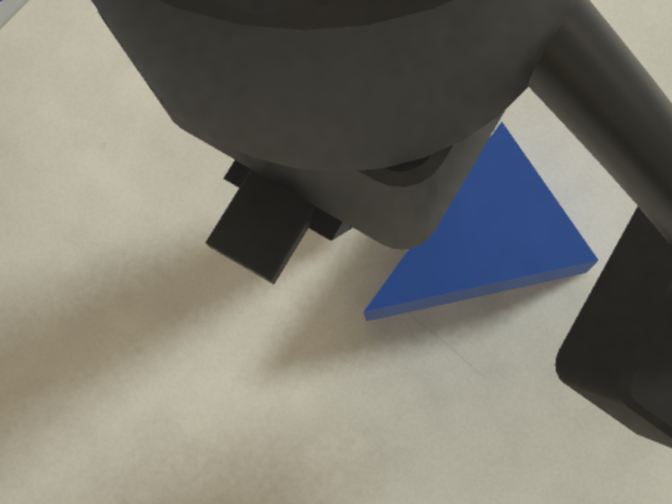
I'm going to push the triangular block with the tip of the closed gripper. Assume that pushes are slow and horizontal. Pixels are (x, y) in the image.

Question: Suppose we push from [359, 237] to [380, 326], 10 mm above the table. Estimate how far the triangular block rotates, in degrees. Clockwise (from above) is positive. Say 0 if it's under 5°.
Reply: -16
